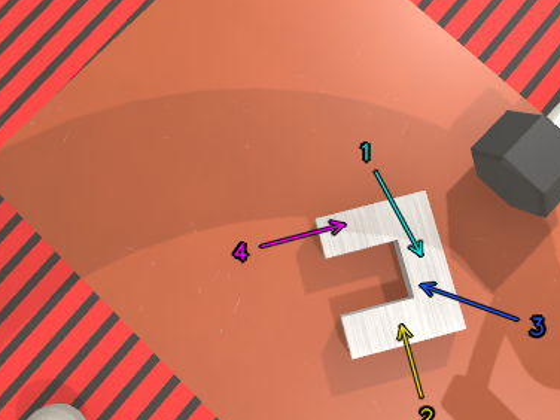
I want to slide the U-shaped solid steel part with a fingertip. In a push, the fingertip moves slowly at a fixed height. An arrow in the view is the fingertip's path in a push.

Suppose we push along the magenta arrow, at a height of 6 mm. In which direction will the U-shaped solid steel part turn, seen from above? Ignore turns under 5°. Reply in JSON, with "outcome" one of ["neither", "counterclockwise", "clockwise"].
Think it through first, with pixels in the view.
The push goes from [261, 246] to [343, 224].
In the view, it goes mostly right.
The center of mass is at [394, 270].
The push's line passes above the center of mass.
Pushing right, above the center of mass, turns it clockwise.
Answer: {"outcome": "clockwise"}
